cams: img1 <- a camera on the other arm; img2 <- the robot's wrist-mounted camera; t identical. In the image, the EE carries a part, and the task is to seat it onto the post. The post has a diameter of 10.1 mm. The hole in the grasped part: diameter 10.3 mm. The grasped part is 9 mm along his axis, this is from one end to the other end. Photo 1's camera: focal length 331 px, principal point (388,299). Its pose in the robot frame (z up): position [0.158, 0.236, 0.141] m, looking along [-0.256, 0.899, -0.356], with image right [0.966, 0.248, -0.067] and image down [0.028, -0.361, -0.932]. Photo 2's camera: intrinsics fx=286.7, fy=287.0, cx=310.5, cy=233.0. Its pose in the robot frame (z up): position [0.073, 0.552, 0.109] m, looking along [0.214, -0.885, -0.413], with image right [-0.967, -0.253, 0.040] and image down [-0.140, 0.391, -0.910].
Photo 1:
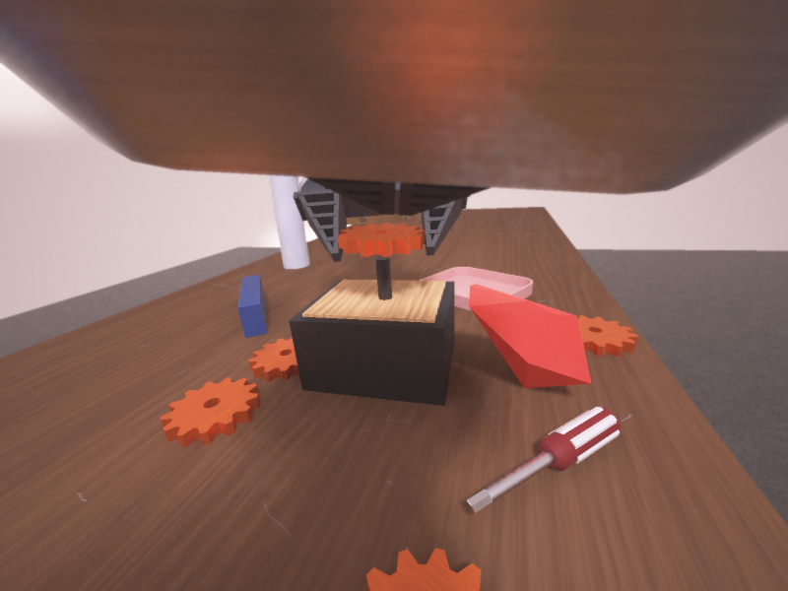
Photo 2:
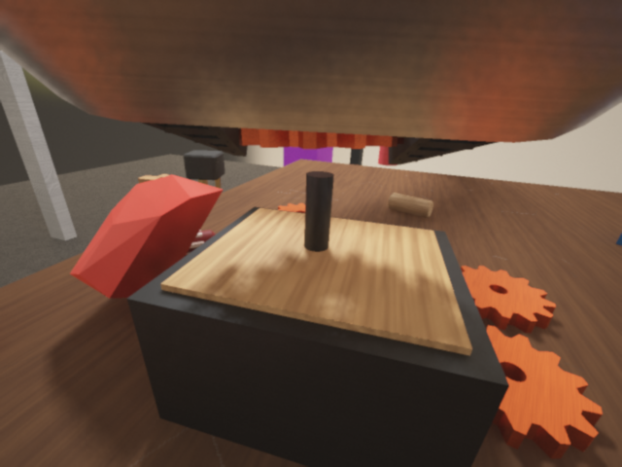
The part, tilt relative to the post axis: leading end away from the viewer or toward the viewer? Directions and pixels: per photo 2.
toward

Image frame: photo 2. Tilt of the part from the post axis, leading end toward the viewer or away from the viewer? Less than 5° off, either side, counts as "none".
none

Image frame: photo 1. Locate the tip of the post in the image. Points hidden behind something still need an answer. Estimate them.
(382,258)

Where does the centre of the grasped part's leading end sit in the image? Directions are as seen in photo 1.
(381,244)

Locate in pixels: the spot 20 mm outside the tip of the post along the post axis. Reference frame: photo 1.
(380,229)

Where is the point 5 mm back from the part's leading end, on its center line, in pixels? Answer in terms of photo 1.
(381,237)

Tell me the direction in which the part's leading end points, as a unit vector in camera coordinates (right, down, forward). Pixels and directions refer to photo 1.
[0.02, 0.91, 0.41]

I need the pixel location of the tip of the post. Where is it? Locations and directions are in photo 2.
(320,174)

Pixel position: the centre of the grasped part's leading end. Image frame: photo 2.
(320,142)

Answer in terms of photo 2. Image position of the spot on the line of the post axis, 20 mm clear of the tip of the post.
(323,114)

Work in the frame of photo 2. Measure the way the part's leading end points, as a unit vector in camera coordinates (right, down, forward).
[0.00, 0.93, 0.36]

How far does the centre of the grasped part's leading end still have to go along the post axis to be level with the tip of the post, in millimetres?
10.5 mm

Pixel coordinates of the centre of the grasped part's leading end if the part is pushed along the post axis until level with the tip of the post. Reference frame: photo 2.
(318,171)

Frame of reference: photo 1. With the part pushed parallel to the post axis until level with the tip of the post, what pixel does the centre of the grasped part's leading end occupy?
(383,259)
